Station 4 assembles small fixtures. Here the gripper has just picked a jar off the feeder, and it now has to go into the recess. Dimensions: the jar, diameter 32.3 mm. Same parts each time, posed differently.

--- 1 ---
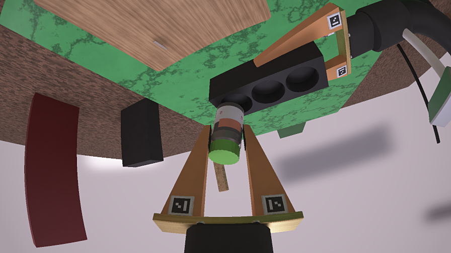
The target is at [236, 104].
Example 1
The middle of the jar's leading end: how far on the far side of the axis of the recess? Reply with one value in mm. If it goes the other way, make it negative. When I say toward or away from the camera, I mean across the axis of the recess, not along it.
3.0
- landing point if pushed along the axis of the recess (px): [230, 106]

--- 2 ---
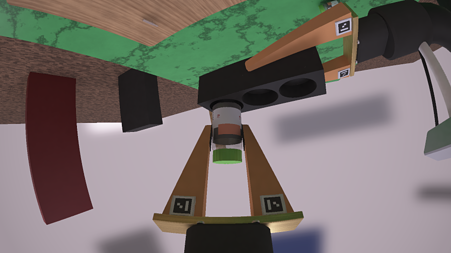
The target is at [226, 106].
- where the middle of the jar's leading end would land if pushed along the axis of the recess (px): [226, 106]

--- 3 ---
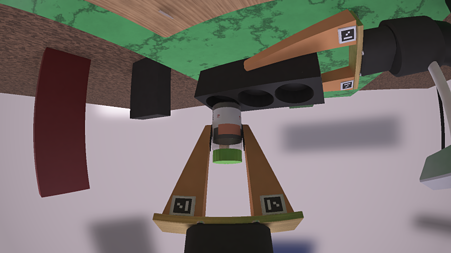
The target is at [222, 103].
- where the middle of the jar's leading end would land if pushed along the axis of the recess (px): [227, 104]

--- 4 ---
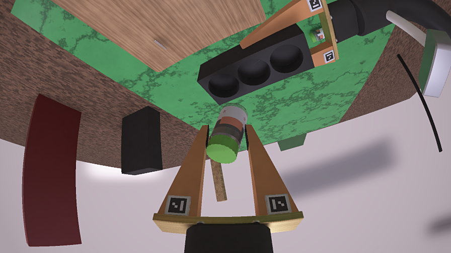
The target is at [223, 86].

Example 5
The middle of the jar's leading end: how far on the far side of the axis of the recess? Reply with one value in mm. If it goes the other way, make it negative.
17.8
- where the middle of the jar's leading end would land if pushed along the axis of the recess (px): [234, 96]

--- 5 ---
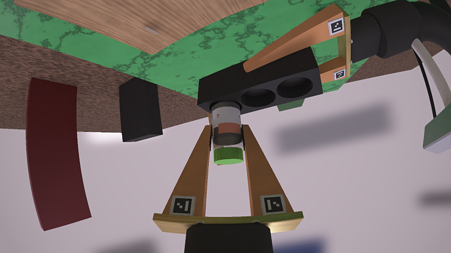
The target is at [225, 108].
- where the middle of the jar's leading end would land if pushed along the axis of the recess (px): [225, 106]

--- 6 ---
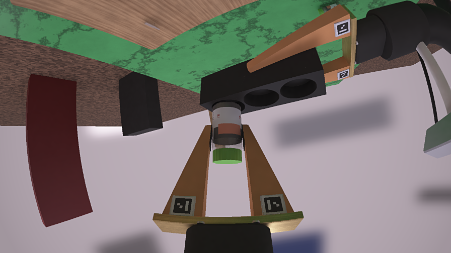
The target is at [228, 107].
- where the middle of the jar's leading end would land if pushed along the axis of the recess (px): [226, 106]

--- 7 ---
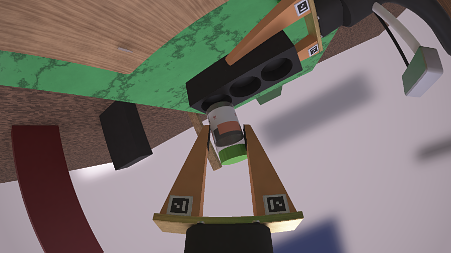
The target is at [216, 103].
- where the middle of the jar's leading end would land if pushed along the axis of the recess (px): [217, 100]
